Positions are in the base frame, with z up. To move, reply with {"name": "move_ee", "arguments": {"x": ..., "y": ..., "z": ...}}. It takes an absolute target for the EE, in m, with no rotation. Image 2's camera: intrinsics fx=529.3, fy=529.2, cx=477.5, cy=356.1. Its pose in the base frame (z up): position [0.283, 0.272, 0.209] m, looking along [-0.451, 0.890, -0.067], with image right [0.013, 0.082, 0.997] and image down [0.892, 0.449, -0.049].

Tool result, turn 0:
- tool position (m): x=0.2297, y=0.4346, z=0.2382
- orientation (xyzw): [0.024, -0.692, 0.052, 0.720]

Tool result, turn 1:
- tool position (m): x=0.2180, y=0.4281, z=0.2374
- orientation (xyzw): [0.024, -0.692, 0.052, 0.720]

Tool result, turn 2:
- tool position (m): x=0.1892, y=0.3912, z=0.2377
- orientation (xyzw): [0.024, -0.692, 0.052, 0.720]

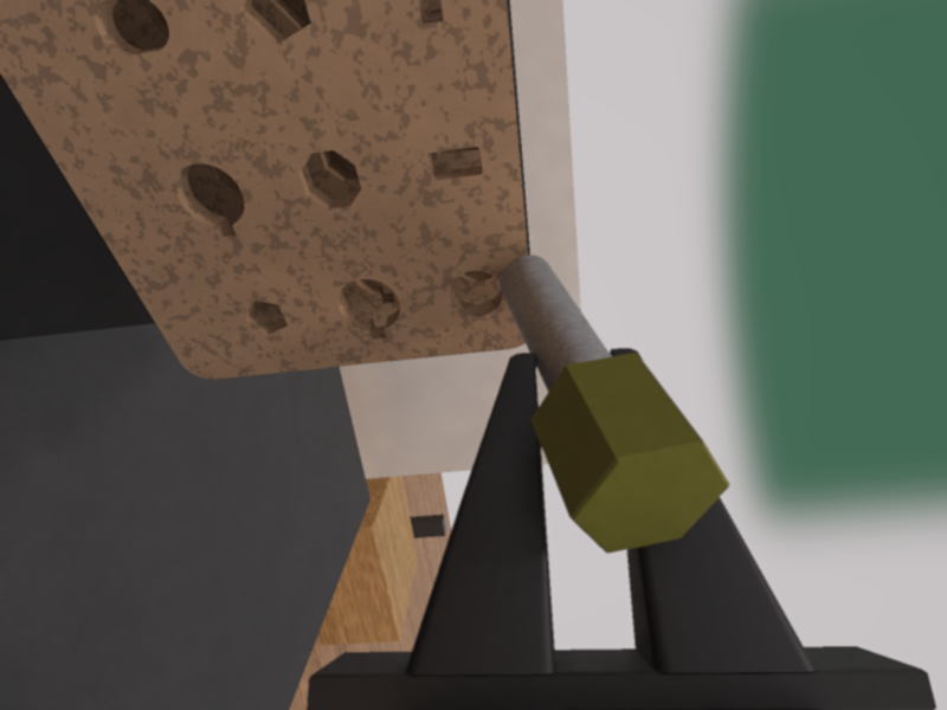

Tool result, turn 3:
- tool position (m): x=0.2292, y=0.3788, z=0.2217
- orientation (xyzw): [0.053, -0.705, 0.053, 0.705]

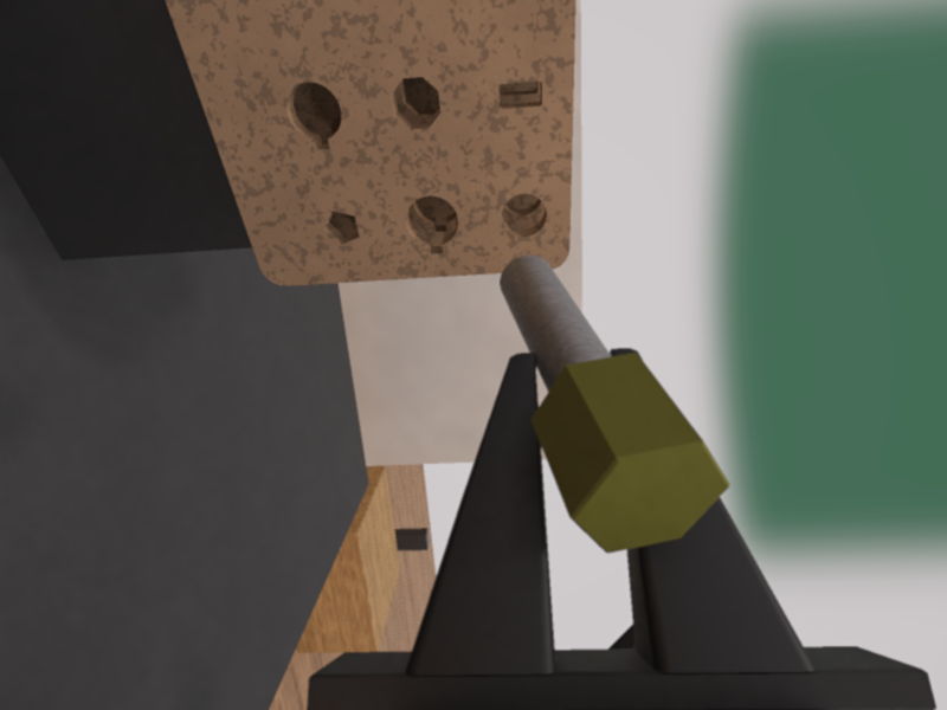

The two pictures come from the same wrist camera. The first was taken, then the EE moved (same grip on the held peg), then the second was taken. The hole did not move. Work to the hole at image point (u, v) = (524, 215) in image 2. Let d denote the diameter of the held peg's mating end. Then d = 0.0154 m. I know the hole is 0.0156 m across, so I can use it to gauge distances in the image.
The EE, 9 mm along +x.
{"name": "move_ee", "arguments": {"x": 0.2382, "y": 0.3788, "z": 0.2217}}
